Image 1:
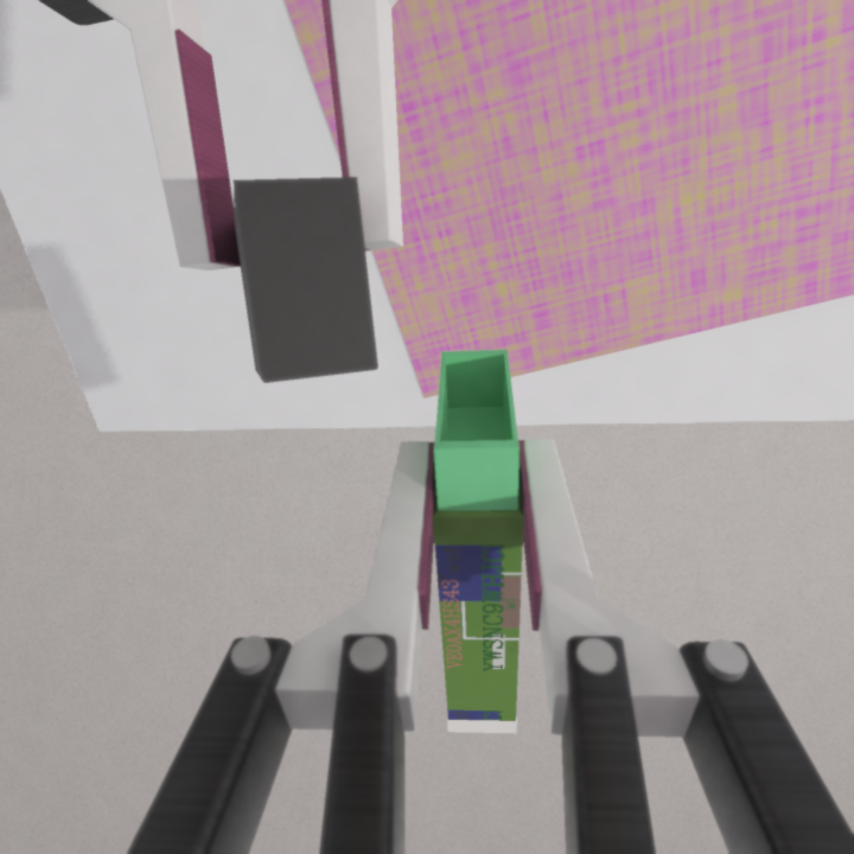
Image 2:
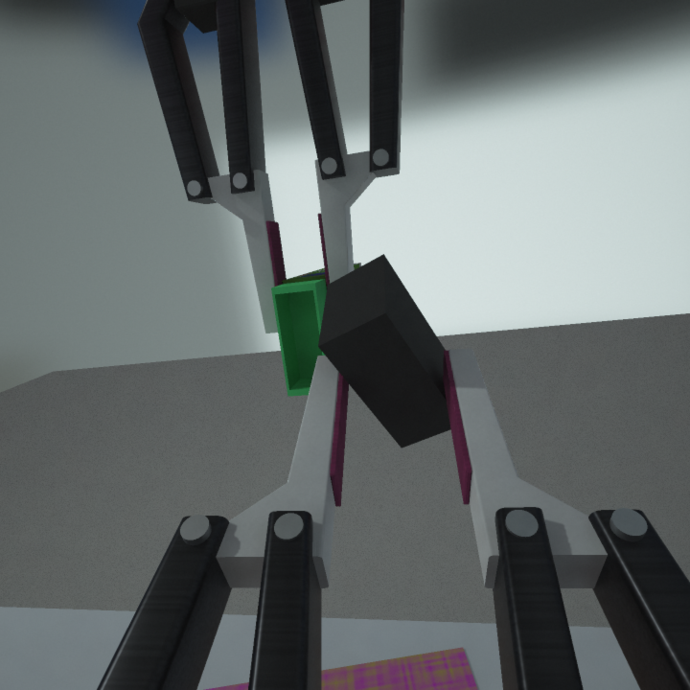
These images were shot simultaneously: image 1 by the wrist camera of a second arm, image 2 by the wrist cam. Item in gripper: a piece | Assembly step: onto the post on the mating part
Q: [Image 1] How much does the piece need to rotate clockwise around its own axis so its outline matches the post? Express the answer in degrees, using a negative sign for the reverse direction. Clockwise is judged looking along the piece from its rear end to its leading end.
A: 23
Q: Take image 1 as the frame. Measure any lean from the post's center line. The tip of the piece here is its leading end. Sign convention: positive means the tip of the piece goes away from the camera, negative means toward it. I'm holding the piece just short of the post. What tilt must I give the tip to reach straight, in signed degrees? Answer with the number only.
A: 25
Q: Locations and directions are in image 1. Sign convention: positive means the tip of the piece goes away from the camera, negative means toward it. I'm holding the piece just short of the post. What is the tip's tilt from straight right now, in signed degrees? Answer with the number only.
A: -25
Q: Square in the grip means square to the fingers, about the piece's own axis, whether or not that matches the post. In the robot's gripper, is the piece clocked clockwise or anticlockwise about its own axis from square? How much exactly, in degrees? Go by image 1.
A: 27° anticlockwise
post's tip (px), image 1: (475, 393)
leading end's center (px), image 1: (308, 371)
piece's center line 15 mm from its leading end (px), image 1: (296, 281)
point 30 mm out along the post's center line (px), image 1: (471, 226)
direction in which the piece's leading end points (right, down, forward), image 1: [0.10, 0.98, 0.17]
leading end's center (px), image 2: (391, 321)
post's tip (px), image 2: (301, 341)
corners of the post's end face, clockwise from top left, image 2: (271, 288), (315, 283), (330, 393), (287, 396)
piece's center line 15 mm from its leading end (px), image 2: (392, 355)
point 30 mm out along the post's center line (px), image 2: (267, 368)
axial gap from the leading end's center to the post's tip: 8.2 mm
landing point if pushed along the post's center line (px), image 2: (393, 316)
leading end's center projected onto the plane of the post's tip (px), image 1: (316, 411)
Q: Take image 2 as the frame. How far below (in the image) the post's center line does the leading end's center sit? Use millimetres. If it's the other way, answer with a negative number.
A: -8.5
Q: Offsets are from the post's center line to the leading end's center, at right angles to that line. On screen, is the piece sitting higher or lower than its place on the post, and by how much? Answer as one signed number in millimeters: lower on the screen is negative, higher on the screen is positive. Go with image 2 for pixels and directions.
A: +8.5 mm
